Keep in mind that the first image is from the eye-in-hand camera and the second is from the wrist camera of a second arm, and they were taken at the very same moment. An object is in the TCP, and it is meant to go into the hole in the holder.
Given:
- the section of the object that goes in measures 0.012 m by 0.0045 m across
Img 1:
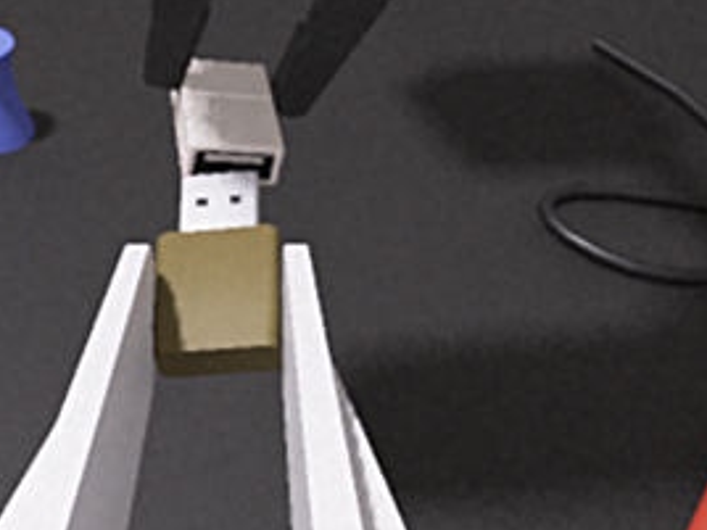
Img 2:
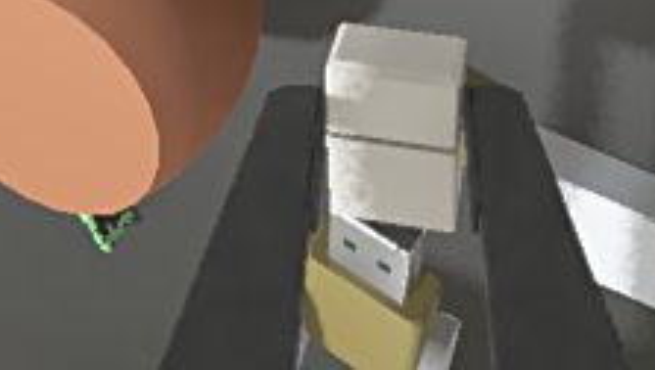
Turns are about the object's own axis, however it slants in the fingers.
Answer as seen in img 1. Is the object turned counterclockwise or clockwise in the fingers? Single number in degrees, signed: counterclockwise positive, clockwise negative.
8.2
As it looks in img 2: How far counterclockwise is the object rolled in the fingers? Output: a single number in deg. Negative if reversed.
-8.2
